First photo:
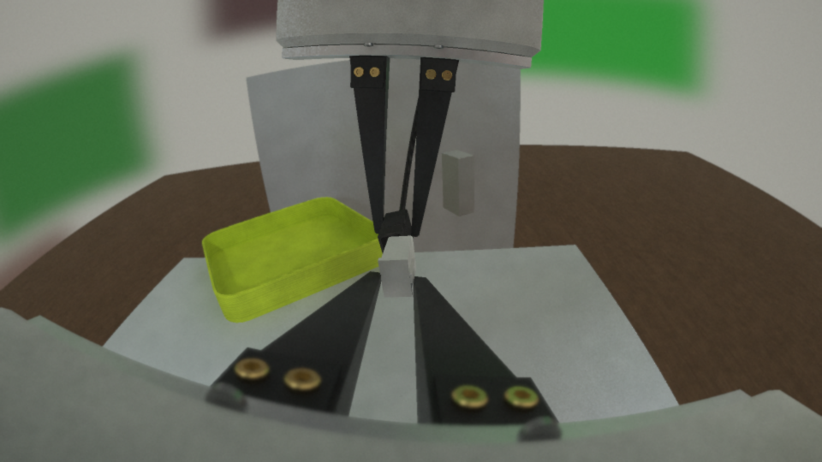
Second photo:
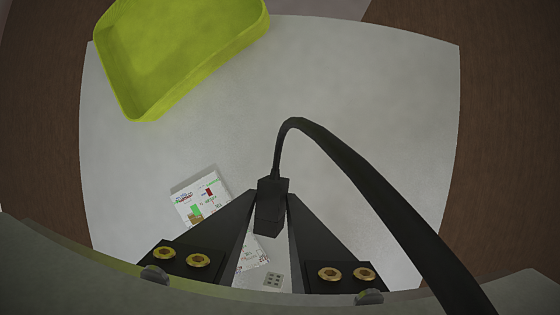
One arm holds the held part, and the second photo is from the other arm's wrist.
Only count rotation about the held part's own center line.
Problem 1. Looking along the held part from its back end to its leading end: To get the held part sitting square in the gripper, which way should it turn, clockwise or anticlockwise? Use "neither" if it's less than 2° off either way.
Clockwise
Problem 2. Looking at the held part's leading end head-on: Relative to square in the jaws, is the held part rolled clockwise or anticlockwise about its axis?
Clockwise
